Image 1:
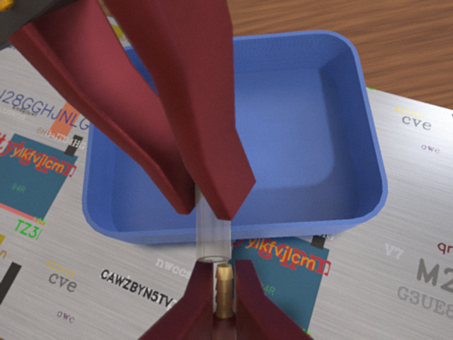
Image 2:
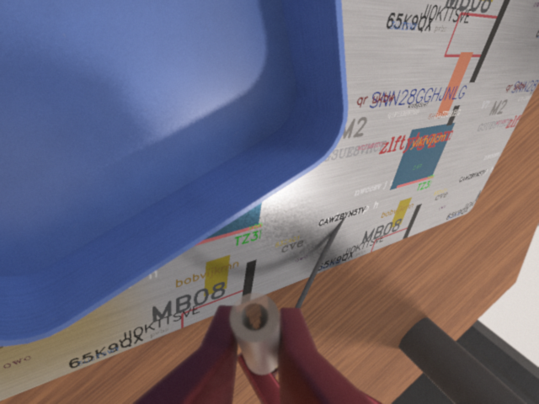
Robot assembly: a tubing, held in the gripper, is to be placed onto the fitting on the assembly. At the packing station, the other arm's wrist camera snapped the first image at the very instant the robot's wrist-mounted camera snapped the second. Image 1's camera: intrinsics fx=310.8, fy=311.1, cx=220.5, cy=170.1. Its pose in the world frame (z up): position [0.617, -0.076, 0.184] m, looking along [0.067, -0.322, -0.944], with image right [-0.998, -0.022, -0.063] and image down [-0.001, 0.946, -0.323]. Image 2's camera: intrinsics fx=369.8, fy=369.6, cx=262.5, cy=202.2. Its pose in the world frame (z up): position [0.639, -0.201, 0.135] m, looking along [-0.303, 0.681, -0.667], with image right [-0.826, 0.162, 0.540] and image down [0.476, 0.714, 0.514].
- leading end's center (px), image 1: (213, 259)
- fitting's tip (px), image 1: (224, 265)
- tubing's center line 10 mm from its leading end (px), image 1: (213, 227)
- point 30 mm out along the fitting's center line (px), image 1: (224, 171)
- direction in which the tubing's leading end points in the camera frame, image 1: [0.02, 1.00, -0.07]
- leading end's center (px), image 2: (262, 356)
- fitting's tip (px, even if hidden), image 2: (273, 355)
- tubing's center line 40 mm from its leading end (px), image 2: (255, 324)
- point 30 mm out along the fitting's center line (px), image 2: (279, 338)
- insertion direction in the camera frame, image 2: [-0.03, 0.50, 0.86]
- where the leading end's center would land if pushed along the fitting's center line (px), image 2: (262, 357)
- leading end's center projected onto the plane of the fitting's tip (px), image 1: (213, 263)

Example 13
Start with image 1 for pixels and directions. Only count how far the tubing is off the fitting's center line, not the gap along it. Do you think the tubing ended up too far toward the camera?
No

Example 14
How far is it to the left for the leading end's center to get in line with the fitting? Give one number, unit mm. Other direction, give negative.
-3.3

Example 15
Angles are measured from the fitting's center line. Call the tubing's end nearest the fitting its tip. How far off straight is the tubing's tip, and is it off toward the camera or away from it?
4.4°, toward the camera

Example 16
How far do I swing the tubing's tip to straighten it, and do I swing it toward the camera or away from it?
4.4°, away from the camera

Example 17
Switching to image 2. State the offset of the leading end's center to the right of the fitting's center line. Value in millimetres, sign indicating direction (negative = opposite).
-3.8

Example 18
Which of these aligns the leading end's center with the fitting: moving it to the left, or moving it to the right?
right
